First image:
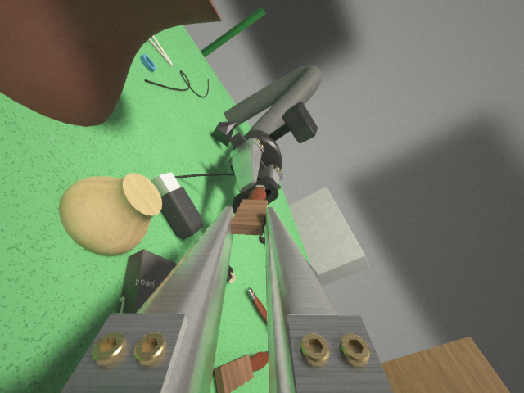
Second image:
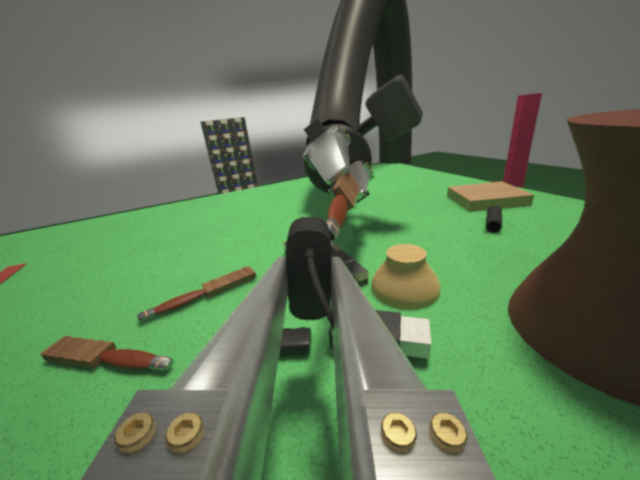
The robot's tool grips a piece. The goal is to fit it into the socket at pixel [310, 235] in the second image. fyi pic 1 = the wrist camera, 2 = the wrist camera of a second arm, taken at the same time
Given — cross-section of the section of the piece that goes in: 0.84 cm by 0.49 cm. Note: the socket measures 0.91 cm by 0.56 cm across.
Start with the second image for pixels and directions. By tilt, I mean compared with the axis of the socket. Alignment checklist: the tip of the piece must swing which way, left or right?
right
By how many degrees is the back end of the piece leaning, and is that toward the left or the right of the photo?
12°, toward the right.
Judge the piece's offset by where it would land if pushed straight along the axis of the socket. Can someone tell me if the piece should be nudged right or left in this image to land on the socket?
It should be nudged left.
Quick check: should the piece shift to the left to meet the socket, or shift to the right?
It should shift to the left.
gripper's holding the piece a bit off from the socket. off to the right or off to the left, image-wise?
to the right
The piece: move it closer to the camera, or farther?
Closer
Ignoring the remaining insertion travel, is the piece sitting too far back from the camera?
Yes.
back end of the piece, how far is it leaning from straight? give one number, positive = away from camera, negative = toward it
-3°
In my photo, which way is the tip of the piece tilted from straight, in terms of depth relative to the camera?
Away from the camera
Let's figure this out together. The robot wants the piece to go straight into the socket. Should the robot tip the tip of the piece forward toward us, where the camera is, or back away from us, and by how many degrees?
Forward toward us, 3 degrees.
